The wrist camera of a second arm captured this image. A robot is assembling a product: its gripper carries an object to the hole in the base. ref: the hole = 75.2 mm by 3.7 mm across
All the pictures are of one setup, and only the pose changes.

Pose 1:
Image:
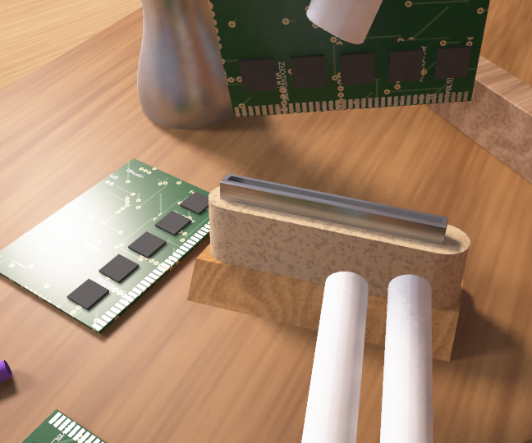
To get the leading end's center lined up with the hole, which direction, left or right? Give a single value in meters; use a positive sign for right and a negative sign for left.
-0.0045
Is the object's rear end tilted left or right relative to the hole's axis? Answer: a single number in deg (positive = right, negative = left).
-5
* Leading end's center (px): (354, 107)
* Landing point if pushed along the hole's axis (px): (345, 201)
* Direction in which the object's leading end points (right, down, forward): [-0.02, 0.64, 0.77]
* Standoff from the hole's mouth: 0.0328 m

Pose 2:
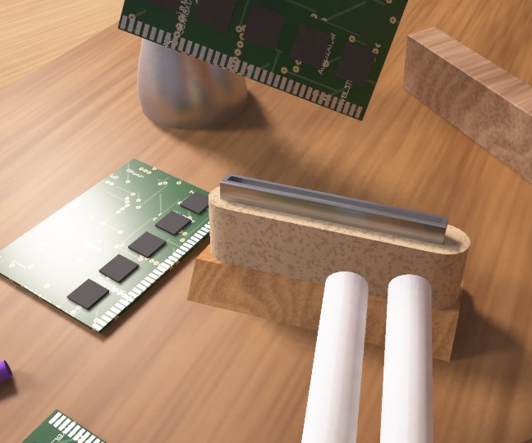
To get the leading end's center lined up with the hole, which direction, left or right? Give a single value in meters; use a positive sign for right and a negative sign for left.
0.0284
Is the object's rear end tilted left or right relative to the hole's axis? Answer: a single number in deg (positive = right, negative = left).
17
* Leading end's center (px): (246, 77)
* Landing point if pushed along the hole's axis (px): (246, 197)
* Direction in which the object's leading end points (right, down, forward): [-0.36, 0.90, 0.26]
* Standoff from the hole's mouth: 0.0398 m

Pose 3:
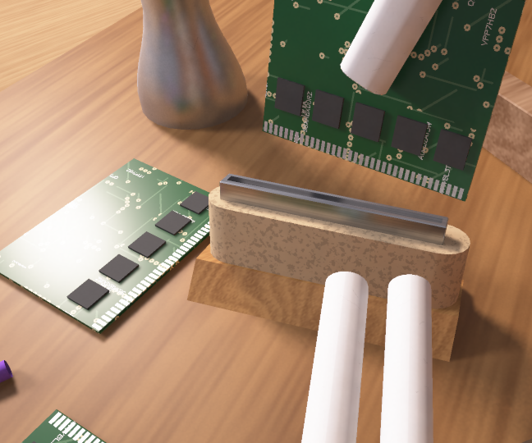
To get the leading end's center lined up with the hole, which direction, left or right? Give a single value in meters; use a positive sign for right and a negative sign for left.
-0.0077
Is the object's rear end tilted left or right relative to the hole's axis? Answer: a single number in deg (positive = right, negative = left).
4
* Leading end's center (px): (359, 164)
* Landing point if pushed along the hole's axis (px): (355, 202)
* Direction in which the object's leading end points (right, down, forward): [-0.18, 0.85, 0.49]
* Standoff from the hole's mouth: 0.0141 m

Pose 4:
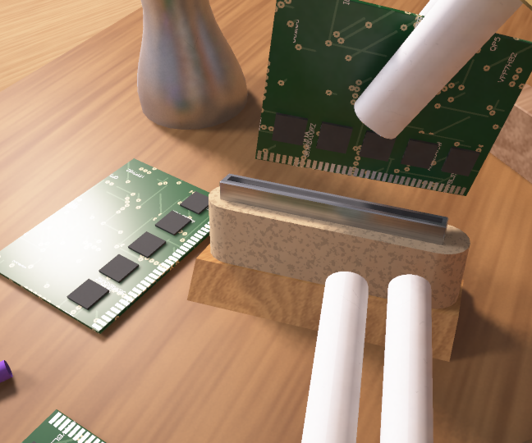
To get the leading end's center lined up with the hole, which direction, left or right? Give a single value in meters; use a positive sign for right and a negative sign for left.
-0.0099
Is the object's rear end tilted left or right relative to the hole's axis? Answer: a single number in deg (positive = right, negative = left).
9
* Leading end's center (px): (364, 177)
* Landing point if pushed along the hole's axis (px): (362, 197)
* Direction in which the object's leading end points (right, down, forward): [-0.25, 0.66, 0.71]
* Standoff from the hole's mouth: 0.0077 m

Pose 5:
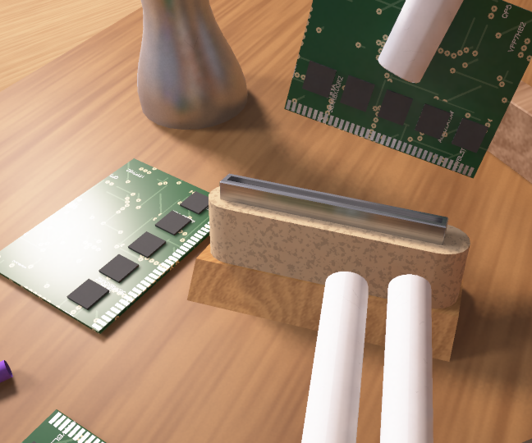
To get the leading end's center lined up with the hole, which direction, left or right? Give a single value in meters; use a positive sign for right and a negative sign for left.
-0.0145
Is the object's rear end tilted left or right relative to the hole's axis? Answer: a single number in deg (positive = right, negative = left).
12
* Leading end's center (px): (379, 143)
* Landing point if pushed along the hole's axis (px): (376, 175)
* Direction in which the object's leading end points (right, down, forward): [-0.32, 0.80, 0.50]
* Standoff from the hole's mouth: 0.0127 m

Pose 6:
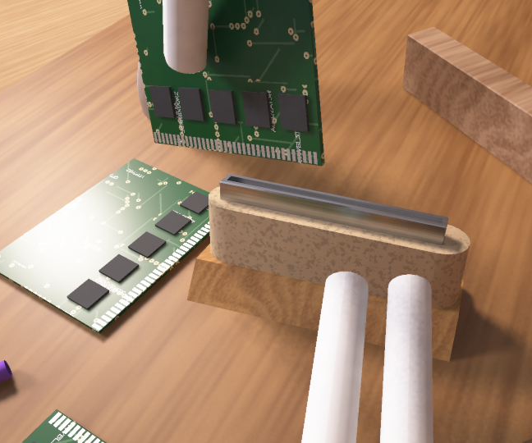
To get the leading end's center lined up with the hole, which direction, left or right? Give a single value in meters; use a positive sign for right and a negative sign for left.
0.0334
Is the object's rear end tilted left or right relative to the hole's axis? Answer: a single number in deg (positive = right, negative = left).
-8
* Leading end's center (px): (231, 152)
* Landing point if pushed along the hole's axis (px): (232, 191)
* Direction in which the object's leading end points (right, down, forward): [0.04, 0.92, 0.38]
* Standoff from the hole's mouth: 0.0138 m

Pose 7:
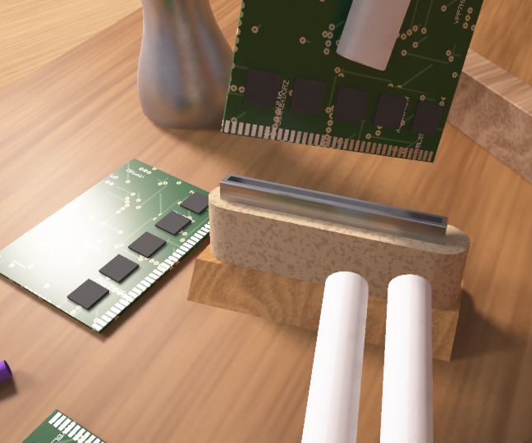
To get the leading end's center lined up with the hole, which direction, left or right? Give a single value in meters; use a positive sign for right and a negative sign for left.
0.0002
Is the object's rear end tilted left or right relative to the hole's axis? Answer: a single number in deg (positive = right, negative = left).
9
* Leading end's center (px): (336, 148)
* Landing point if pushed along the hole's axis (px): (332, 198)
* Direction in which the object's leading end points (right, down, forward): [-0.25, 0.90, 0.37]
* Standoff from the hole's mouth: 0.0183 m

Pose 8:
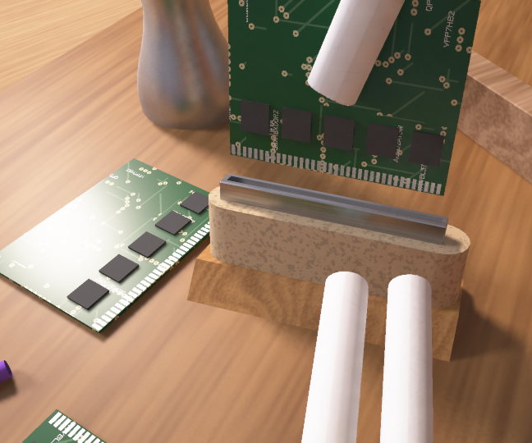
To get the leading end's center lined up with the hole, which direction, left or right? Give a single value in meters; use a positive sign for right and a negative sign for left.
0.0000
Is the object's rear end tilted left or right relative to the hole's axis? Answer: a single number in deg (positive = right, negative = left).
0
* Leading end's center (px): (334, 174)
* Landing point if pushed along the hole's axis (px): (332, 198)
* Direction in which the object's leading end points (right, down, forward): [-0.11, 0.86, 0.49]
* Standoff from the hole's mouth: 0.0092 m
